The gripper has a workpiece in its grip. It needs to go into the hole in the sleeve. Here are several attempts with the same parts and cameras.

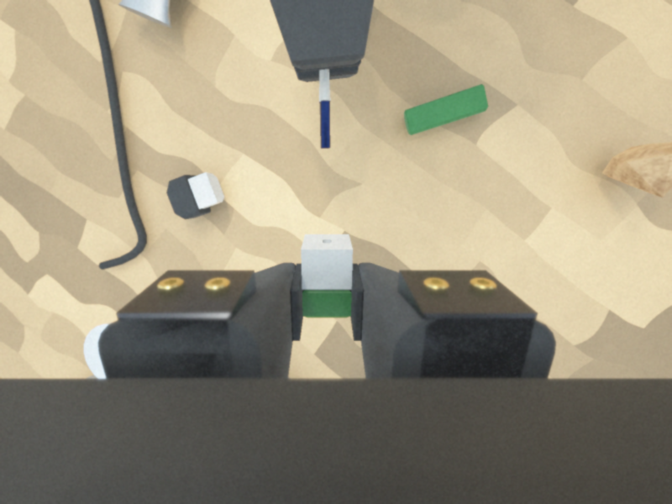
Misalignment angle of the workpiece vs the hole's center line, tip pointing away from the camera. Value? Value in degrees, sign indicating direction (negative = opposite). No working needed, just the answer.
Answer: -1.5
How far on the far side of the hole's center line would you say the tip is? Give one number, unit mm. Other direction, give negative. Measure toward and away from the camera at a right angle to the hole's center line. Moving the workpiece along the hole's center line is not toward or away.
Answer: -4.6
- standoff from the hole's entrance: 28.9 mm

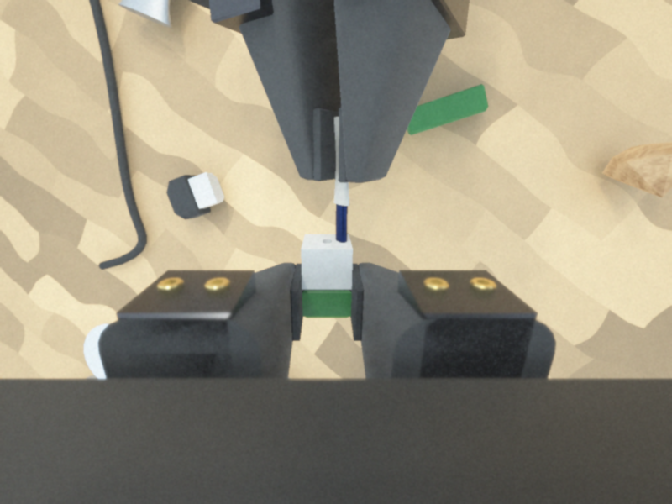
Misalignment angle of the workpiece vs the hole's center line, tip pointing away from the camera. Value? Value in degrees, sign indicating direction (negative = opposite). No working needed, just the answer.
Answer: 0.7
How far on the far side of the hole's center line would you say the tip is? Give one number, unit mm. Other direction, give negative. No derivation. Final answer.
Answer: -0.2
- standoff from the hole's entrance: 0.2 mm

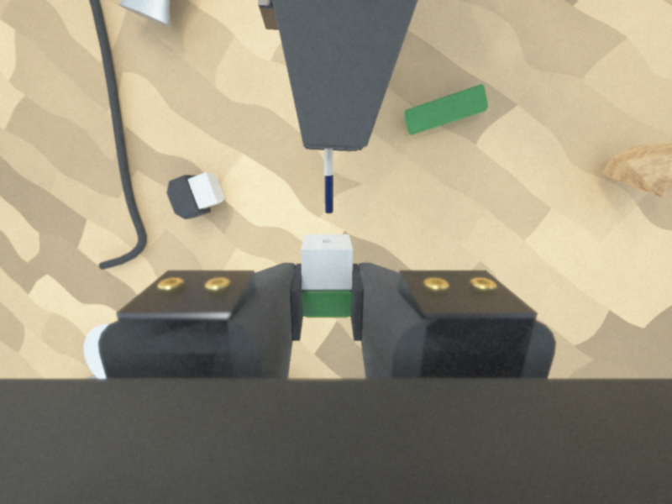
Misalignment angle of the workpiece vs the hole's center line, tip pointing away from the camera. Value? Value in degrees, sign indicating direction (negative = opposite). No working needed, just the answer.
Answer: 1.8
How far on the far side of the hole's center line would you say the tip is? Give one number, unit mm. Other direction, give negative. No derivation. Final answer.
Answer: 2.8
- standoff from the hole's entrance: 9.1 mm

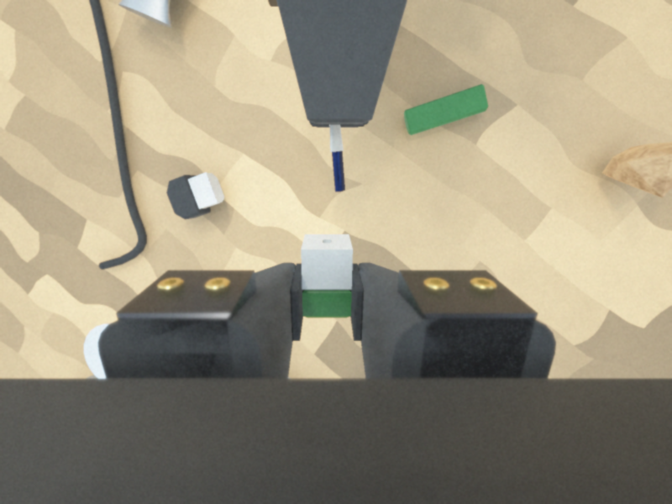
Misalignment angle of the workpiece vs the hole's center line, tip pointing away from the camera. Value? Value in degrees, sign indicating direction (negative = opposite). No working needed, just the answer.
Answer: 0.0
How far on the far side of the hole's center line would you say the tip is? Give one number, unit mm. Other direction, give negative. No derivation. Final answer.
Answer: 2.5
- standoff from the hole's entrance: 16.0 mm
